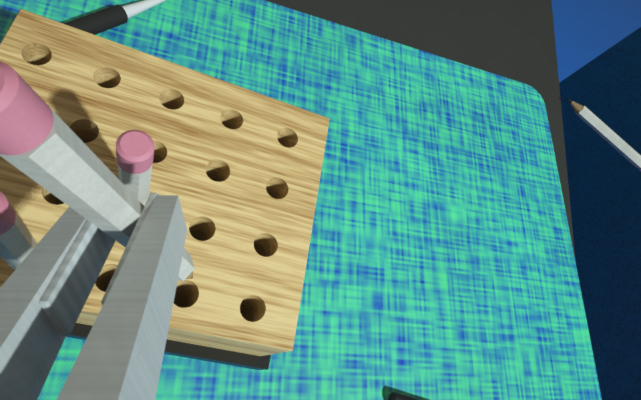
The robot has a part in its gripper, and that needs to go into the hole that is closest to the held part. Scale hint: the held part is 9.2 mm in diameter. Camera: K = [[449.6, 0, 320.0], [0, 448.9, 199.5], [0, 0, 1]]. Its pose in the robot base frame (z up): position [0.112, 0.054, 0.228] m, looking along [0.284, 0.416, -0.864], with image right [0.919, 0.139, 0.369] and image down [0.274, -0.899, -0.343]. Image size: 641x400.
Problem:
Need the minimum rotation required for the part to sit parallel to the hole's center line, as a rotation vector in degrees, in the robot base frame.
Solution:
[-2, 22, 0]
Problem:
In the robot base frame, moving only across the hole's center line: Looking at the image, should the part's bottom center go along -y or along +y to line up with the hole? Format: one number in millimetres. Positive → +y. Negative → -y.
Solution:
-2.5
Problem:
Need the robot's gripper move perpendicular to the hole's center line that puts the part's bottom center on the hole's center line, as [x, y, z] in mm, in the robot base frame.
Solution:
[0.4, -2.5, 0.0]
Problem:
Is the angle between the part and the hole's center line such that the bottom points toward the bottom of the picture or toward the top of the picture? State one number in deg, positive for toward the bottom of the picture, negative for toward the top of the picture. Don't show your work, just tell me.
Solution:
1
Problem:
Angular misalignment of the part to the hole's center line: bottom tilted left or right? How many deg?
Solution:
22 degrees right
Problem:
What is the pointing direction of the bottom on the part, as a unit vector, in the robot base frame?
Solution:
[0.37, 0.03, -0.93]
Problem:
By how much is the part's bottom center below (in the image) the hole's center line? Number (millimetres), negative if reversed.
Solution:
-2.6
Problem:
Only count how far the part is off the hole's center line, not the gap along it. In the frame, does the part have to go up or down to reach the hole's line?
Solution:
It has to go down in the frame.
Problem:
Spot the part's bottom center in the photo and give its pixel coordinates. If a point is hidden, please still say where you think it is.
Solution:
(191, 277)
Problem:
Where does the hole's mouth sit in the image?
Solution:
(184, 293)
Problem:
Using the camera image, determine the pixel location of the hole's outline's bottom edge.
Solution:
(183, 307)
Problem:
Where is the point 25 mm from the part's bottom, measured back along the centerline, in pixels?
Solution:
(166, 255)
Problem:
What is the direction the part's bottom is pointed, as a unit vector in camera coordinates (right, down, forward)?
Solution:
[0.00, 0.39, 0.92]
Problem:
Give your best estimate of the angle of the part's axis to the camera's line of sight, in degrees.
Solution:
20
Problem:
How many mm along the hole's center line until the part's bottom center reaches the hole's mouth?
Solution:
Unclear from nearly end-on: probably 2 to 19 mm. A side view would settle it.
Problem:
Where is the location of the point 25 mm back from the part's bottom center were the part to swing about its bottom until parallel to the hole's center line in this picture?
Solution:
(202, 259)
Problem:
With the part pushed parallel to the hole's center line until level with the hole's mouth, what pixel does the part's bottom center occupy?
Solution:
(185, 286)
